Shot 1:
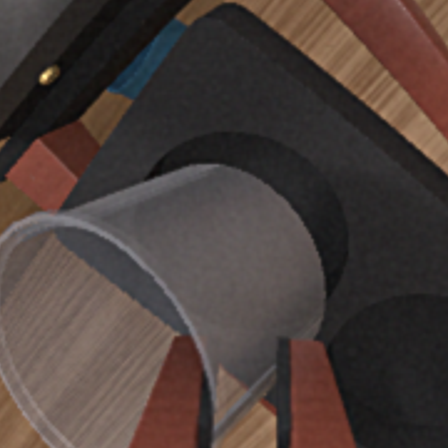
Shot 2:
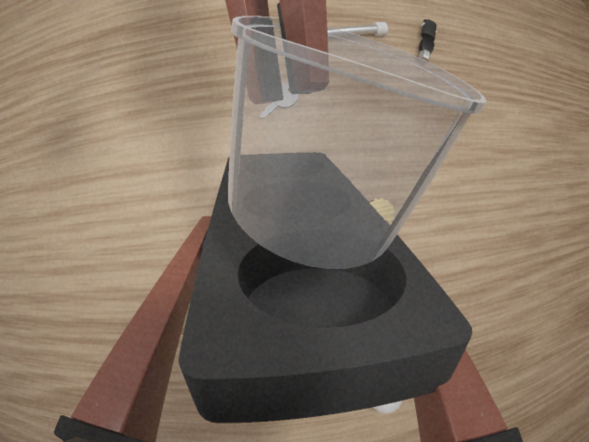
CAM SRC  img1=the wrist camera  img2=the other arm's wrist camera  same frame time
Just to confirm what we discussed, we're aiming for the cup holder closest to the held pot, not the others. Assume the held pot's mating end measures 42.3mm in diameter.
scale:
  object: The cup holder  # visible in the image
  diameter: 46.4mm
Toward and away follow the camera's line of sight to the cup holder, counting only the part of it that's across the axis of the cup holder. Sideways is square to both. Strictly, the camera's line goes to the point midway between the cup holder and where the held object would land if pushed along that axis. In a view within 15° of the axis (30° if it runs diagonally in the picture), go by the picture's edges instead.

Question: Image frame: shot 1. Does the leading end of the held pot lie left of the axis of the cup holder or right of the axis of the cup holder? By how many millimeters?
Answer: 1.2 mm right

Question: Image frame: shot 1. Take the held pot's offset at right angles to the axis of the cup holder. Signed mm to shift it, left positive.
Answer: 1.2 mm

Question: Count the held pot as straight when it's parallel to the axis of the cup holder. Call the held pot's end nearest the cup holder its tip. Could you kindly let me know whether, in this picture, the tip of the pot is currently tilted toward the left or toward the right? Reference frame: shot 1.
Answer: The tip is tilted toward the right.

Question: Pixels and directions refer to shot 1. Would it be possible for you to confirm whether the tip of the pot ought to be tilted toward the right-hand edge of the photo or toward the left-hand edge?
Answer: It ought to be tilted toward the left-hand edge.

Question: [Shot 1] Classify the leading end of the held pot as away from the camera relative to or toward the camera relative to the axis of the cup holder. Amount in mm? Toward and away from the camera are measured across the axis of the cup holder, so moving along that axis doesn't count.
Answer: 2.7 mm toward

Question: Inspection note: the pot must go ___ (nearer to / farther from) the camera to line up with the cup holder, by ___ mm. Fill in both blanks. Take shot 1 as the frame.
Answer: Farther from, 2.7 mm
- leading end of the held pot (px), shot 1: [227, 271]
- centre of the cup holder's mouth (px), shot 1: [238, 236]
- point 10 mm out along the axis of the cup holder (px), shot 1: [227, 257]
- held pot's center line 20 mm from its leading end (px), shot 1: [162, 314]
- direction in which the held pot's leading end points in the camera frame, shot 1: [0.55, -0.45, 0.70]
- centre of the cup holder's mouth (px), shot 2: [322, 268]
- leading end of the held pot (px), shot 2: [313, 202]
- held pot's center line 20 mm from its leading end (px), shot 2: [337, 130]
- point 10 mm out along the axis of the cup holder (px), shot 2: [324, 236]
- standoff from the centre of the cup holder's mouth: 19.2 mm
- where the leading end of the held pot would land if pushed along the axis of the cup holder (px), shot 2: [311, 267]
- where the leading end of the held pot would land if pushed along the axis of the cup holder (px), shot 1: [249, 229]
